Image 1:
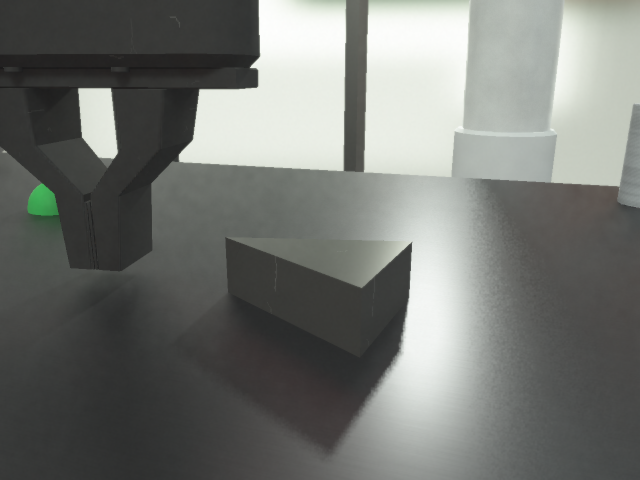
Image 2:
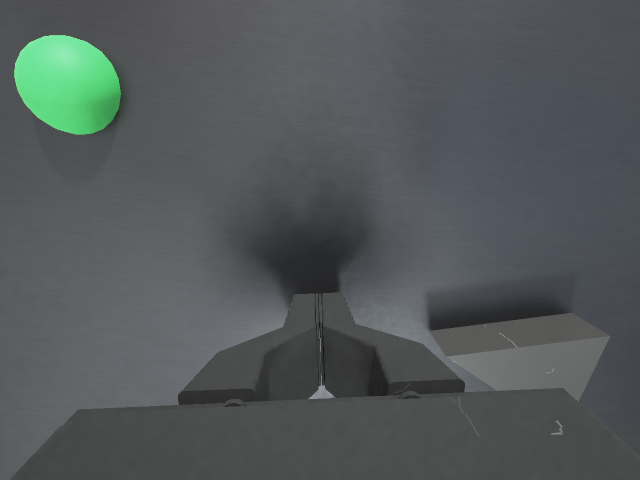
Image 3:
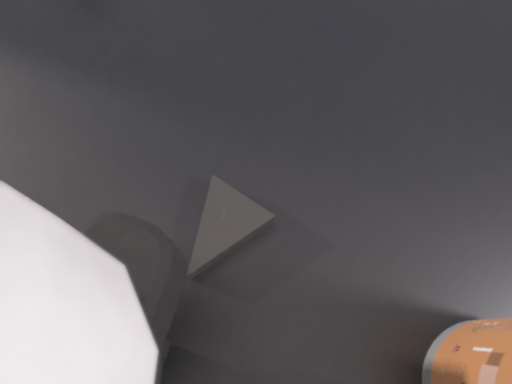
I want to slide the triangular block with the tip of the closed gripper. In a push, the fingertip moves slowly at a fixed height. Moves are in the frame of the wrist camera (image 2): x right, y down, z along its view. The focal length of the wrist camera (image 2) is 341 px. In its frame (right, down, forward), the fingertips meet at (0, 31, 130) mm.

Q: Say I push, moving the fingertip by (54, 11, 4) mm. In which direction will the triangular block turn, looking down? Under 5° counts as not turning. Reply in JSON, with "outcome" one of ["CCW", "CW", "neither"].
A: {"outcome": "neither"}
